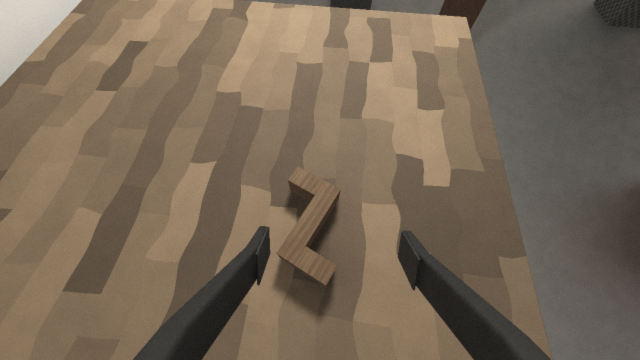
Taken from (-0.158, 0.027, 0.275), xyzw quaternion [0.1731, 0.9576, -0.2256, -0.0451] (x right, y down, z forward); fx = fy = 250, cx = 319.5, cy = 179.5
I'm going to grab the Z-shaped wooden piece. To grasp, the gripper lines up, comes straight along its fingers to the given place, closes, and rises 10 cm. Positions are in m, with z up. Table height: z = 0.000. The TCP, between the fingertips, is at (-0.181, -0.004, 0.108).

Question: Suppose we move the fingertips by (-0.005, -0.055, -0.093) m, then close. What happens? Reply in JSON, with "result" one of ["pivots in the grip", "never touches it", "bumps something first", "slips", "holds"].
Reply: {"result": "holds"}

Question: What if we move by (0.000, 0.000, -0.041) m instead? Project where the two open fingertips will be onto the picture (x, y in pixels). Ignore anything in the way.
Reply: (278, 251) and (384, 254)

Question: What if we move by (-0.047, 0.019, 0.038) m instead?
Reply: (353, 225) and (517, 230)
